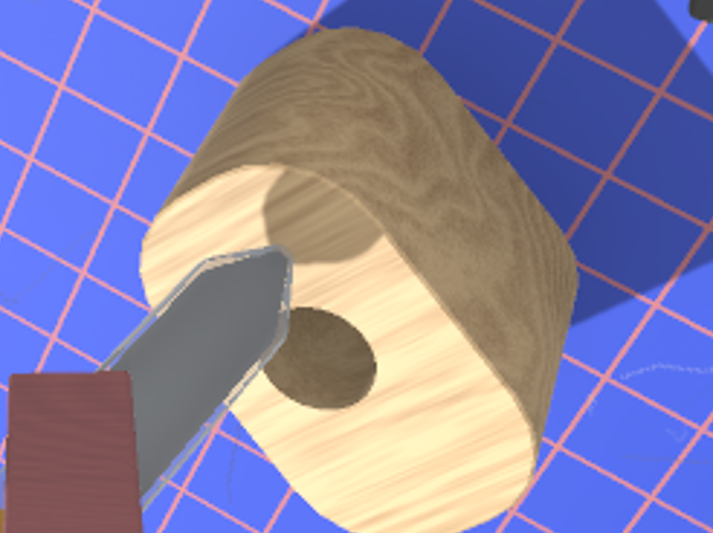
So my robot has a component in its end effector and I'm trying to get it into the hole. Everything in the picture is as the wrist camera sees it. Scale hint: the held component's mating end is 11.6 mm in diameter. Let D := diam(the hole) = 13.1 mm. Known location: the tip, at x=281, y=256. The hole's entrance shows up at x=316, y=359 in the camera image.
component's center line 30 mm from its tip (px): x=141, y=414
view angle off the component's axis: 41°
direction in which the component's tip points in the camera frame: [0.53, -0.36, 0.76]
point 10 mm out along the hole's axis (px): x=291, y=414
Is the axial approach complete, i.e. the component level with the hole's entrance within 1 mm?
yes
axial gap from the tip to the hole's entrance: 0.4 mm
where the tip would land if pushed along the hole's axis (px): x=282, y=254
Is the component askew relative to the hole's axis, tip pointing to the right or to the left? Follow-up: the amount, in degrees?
right, 10°
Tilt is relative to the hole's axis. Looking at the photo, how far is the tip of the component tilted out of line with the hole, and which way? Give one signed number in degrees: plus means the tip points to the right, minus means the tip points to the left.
10°
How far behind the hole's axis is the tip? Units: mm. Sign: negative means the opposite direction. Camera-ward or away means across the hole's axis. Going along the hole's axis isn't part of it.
-10.5
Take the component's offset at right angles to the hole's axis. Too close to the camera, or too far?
Too close.
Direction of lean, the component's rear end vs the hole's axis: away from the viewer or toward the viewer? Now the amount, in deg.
away, 3°
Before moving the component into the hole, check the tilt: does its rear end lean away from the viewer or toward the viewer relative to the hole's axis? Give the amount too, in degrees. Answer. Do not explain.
away, 3°
